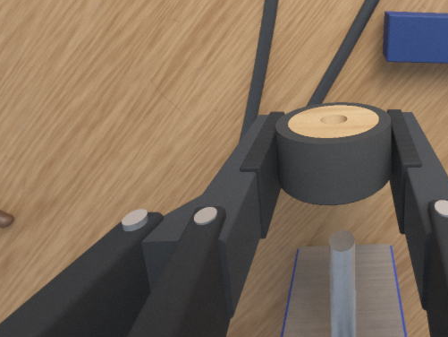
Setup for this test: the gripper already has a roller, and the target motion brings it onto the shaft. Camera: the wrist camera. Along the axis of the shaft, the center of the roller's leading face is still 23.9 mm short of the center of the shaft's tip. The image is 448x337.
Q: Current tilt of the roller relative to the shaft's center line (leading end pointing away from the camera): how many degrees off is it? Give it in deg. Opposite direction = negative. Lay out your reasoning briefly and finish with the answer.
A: If it were straight, the roller would be seen about 56° from end-on
It's seen about 61° from end-on
Its back end leans 61 - 56 = 5° away from the camera, so its leading end points toward the camera
=> -5
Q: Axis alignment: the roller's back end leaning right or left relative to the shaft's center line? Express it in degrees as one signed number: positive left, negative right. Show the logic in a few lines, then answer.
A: Leading end at (335, 171)
10 mm back along its center line: (334, 144)
If it were straight, that would be at (335, 146)
The difference has a component of 0.5 px left
At about 2.81 px/mm, that's 0.5 / 2.81 = 0.2 mm
Its back end leans asin(0.2 / 10) = 1° that way, so its leading end points right
=> 1
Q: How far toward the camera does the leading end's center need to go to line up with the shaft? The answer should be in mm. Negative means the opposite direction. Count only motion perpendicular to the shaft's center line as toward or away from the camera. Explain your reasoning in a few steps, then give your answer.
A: Leading end at (335, 171), shaft at (341, 240)
Gap along the axis ≈ 23.9 mm
Pushed straight on, it lands at (337, 228)
Its miss has a component of 12.0 px away from the camera
Scale that way ≈ 2.19 px/mm
Offset = 12.0 / 2.19 = 5.5 mm
=> 5.5
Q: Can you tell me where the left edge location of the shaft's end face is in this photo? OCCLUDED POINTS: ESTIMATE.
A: (328, 241)
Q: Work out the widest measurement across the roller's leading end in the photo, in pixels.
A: 113 px
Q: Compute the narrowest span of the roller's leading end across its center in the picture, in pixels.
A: 59 px
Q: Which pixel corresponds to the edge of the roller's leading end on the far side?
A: (335, 147)
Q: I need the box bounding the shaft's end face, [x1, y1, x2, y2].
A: [328, 230, 354, 251]
